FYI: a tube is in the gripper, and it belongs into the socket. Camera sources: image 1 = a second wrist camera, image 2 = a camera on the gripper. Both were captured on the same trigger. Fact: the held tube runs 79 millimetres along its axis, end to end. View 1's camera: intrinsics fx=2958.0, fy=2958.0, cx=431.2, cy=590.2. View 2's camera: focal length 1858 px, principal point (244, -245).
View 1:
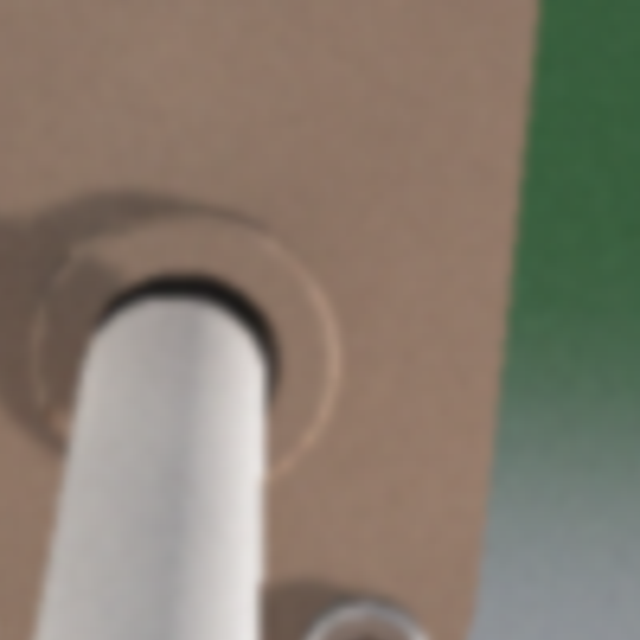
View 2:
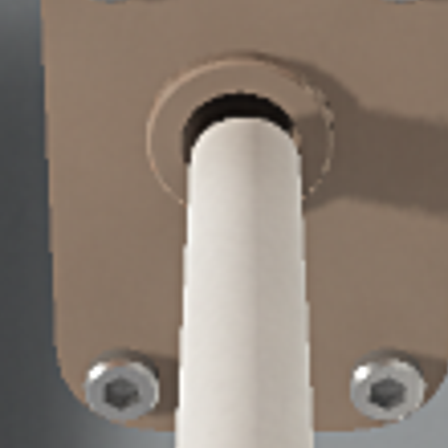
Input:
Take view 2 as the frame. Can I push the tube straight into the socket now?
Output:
Yes. It's lined up and straight, so push it straight in.
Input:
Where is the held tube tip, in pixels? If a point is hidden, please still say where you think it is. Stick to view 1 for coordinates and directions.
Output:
(174, 383)
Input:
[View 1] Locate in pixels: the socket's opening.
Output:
(184, 363)
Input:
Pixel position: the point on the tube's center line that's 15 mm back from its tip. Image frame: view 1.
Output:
(160, 513)
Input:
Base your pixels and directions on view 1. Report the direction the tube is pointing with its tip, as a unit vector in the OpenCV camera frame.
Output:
[-0.04, -0.43, 0.90]
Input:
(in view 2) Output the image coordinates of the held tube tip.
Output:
(245, 164)
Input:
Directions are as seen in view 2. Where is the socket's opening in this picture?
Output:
(239, 144)
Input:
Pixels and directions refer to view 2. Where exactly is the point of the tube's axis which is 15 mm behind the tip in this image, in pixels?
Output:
(245, 284)
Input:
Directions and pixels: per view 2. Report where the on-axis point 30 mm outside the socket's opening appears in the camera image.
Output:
(238, 403)
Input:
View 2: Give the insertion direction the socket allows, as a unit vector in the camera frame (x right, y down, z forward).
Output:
[0.00, -0.35, 0.94]
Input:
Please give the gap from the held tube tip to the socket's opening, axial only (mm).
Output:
2.8 mm
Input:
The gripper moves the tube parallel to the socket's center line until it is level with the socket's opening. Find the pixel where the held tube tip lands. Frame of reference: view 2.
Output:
(245, 144)
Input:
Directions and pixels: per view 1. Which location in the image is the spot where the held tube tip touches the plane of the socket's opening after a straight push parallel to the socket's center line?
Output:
(176, 362)
